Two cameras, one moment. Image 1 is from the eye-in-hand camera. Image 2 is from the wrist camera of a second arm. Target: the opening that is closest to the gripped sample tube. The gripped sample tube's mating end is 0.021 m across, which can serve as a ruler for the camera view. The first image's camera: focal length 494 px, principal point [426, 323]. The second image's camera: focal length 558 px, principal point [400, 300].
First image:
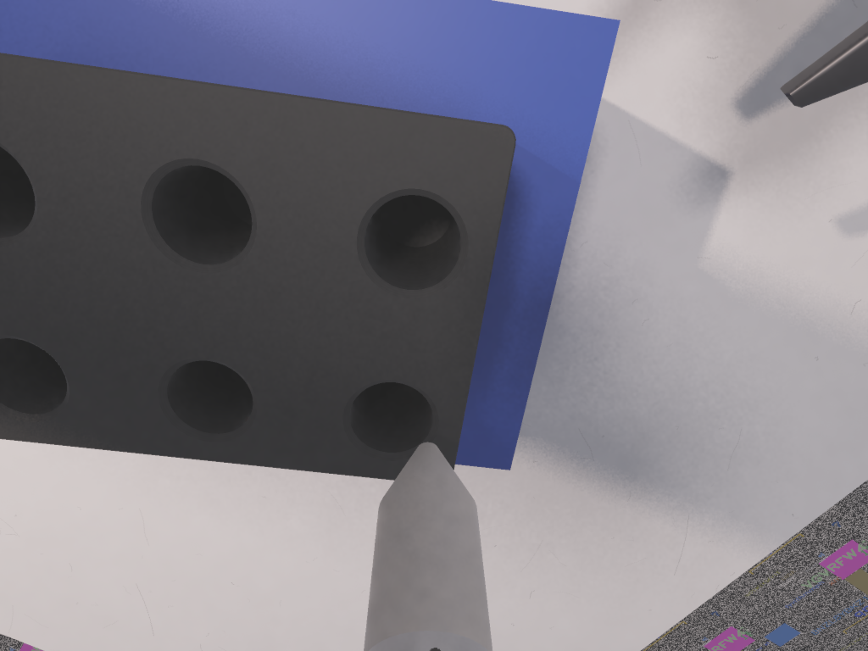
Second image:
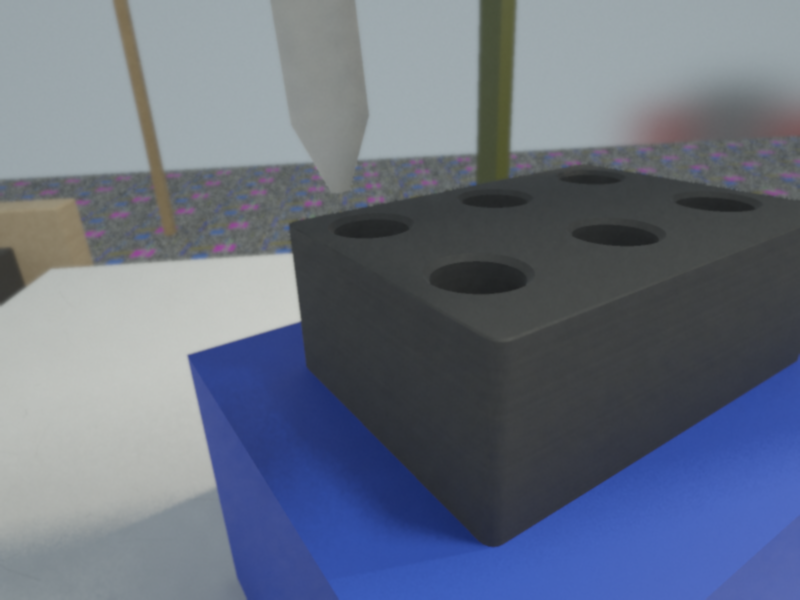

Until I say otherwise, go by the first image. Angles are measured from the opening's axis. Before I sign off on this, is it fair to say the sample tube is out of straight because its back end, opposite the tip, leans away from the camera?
Yes
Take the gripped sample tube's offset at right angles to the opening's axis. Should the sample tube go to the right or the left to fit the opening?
It should go to the left.
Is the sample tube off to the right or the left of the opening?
It's off to the right.
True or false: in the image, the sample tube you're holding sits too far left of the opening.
False
